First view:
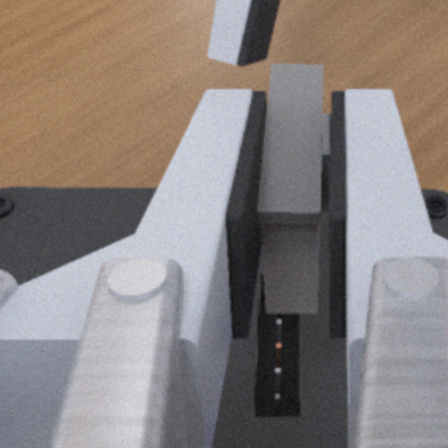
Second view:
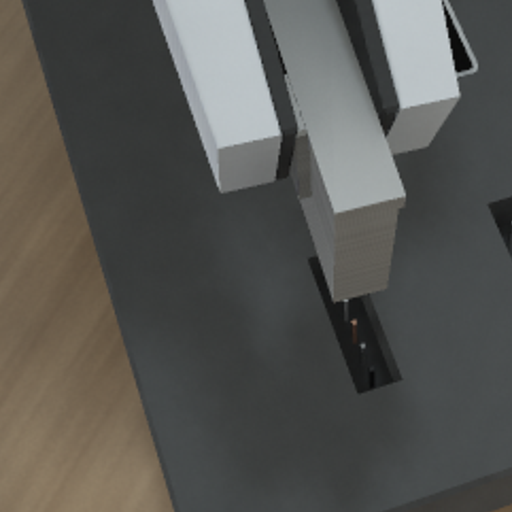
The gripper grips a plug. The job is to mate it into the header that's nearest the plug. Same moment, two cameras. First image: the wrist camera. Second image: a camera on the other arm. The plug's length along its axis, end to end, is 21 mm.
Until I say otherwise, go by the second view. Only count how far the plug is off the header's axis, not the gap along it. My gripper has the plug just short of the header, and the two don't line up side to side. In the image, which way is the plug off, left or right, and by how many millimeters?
Left, 2.2 mm

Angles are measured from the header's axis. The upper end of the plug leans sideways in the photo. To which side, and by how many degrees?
Right, 3°

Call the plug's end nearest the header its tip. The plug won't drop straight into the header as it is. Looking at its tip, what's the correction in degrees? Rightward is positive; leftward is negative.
+3°

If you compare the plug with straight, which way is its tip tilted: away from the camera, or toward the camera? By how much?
Away from the camera, 2 degrees

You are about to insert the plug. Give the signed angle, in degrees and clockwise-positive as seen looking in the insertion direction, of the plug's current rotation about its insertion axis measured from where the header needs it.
+2°

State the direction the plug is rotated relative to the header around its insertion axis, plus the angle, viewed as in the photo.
clockwise, 2°
